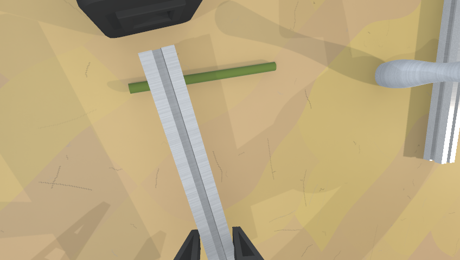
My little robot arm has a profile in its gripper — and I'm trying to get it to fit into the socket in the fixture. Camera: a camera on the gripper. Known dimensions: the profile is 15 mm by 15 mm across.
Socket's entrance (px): [152, 19]
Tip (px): [155, 50]
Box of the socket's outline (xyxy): [132, 10, 172, 27]
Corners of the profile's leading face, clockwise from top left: [137, 53], [174, 44], [170, 47], [138, 55]
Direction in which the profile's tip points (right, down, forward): [-0.24, -0.93, -0.29]
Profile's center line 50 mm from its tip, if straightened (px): [189, 154]
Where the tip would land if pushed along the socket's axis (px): [146, 21]
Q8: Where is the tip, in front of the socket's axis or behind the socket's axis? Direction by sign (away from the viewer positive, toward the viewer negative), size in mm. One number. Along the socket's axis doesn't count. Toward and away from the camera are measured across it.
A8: -0.3
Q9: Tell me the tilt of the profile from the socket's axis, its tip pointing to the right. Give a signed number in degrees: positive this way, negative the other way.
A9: +0.3
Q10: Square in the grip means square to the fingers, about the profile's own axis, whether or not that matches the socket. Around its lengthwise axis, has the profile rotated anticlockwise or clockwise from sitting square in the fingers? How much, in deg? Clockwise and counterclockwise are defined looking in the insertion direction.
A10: Clockwise, 14.3 deg
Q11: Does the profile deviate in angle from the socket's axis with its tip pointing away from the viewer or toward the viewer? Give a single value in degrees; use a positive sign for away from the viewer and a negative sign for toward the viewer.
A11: -2.8
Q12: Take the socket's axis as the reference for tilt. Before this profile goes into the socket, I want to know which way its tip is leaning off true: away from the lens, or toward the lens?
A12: Toward the lens
